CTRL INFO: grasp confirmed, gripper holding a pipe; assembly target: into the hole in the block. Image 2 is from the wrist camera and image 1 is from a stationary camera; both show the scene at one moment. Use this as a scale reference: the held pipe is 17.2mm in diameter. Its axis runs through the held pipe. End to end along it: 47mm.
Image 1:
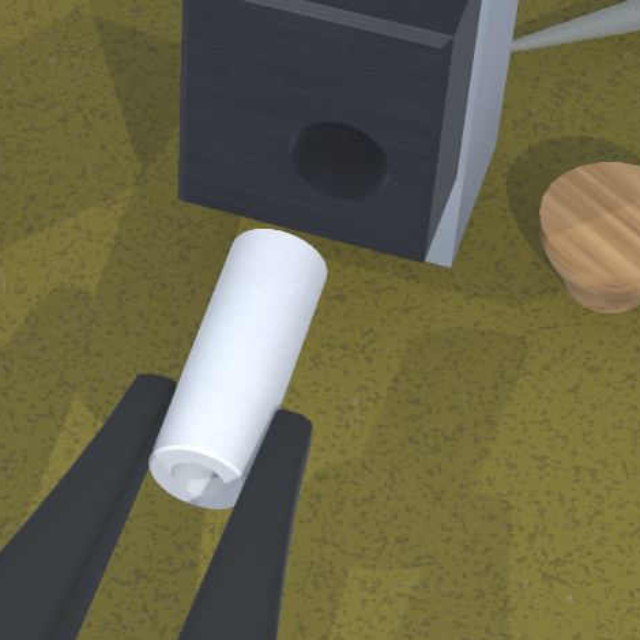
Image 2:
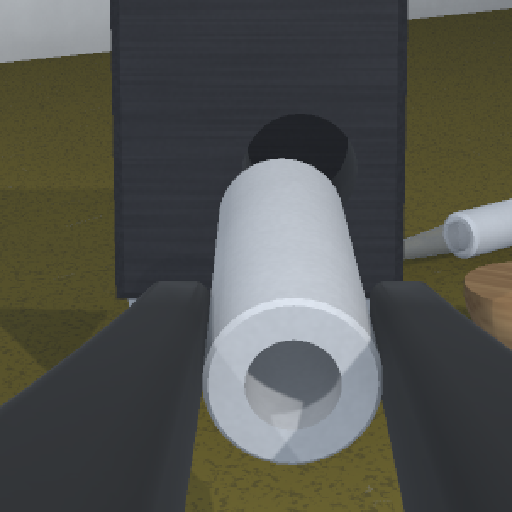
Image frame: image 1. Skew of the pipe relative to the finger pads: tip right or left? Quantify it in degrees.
1 degree left
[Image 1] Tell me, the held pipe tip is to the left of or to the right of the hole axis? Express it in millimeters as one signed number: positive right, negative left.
-2.8
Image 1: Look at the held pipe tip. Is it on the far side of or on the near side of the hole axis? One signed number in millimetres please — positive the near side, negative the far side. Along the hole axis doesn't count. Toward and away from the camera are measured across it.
-2.1
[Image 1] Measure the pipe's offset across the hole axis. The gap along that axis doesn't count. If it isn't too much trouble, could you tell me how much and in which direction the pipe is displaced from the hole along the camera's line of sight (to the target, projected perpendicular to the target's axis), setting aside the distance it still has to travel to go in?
2.1 mm away from the camera
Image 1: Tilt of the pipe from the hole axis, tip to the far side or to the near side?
near side
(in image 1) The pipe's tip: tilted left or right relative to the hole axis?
left
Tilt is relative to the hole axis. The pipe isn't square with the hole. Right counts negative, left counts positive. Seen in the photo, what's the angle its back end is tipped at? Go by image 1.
-2°
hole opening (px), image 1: [339, 161]
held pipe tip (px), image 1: [279, 261]
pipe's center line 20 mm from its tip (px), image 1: [245, 352]
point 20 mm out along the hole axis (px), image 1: [306, 239]
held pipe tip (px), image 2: [281, 218]
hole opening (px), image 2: [300, 170]
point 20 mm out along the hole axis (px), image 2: [303, 199]
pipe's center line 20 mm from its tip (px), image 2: [285, 275]
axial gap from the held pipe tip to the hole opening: 25.3 mm
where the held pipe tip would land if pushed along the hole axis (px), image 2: [280, 179]
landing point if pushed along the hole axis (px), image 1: [321, 162]
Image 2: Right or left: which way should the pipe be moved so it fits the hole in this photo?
right
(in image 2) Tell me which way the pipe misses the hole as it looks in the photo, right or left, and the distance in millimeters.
Left, 3.2 millimeters
